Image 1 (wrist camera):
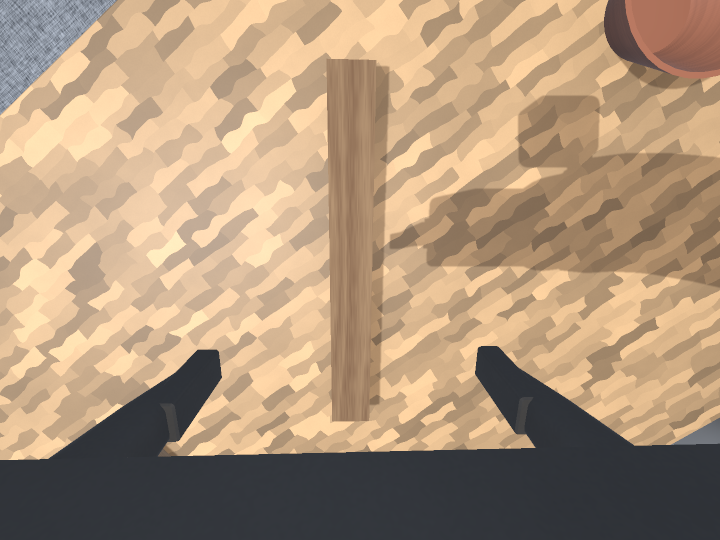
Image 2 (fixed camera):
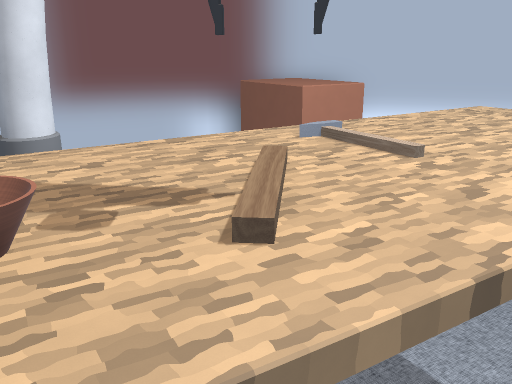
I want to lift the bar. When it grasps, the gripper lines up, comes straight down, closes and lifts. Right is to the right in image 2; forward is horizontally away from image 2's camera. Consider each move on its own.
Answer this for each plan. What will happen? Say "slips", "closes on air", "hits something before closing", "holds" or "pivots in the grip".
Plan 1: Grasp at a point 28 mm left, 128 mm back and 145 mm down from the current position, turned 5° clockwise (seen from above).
holds
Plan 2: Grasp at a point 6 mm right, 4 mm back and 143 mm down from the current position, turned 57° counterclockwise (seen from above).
hits something before closing
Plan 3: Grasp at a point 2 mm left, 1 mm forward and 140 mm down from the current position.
holds
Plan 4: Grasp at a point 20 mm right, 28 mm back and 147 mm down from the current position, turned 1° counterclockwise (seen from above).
holds
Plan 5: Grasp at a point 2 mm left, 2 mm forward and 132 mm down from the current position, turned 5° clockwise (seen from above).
closes on air
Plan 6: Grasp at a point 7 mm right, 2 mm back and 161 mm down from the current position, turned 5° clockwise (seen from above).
hits something before closing
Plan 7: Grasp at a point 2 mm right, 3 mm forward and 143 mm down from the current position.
holds
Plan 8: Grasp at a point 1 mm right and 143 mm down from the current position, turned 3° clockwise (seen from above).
holds
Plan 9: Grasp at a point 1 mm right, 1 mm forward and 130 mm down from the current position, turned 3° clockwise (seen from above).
closes on air
